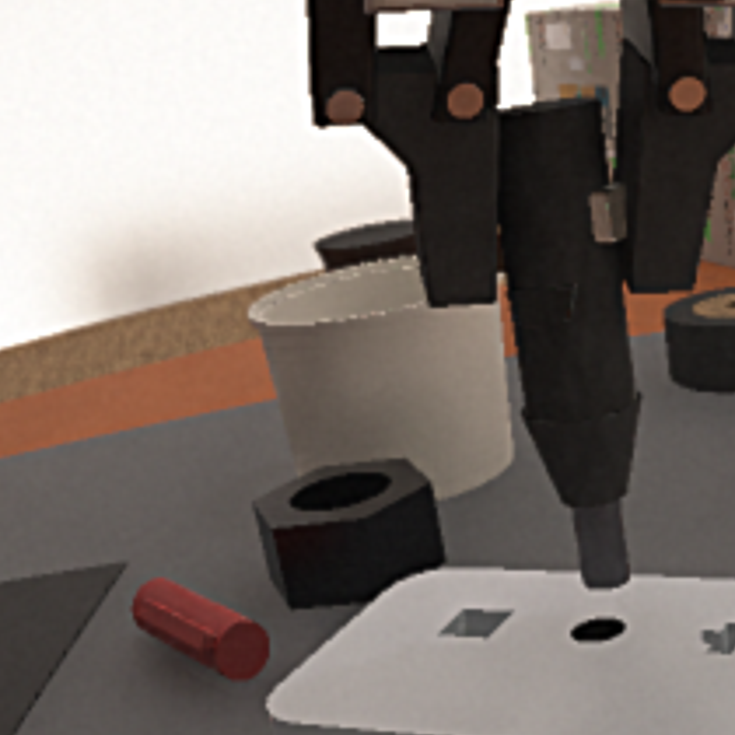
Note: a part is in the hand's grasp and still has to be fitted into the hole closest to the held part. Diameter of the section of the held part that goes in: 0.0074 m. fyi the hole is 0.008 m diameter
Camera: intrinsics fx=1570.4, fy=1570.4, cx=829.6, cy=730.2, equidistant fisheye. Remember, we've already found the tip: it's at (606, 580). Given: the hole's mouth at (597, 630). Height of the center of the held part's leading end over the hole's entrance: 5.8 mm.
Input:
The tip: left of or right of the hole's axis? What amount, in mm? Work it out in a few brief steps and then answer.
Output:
Tip at (606, 580), hole at (597, 630)
Gap along the axis ≈ 5.8 mm
Pushed straight in, it lands at (612, 615)
Its miss has a component of 16.3 px right
Scale that way ≈ 6.61 px/mm
Offset = 16.3 / 6.61 = 2.5 mm
Final answer: Right, 2.5 mm

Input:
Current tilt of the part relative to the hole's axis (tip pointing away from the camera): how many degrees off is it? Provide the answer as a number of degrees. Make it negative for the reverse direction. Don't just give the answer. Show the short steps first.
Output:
If it were straight, the part would be seen about 67° from end-on
It's seen about 68° from end-on
Its back end leans 68 - 67 = 1° away from the camera, so its tip points toward the camera
Final answer: -1

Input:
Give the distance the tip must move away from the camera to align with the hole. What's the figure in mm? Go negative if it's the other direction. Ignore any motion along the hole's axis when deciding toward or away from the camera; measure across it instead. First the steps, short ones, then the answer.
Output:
Tip at (606, 580), hole at (597, 630)
Gap along the axis ≈ 5.8 mm
Pushed straight in, it lands at (612, 615)
Its miss has a component of 12.2 px away from the camera
Scale that way ≈ 2.79 px/mm
Offset = 12.2 / 2.79 = 4.4 mm
Final answer: -4.4

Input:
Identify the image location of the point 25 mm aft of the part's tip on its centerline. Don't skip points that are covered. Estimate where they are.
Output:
(583, 423)

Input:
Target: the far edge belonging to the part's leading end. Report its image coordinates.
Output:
(605, 572)

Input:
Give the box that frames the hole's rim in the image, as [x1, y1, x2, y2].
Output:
[571, 618, 624, 642]

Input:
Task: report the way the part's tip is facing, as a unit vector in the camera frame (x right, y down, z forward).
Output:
[0.08, 0.88, 0.48]

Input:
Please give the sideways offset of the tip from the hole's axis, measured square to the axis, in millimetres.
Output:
5.0 mm

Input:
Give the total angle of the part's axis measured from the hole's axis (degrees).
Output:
1 degree
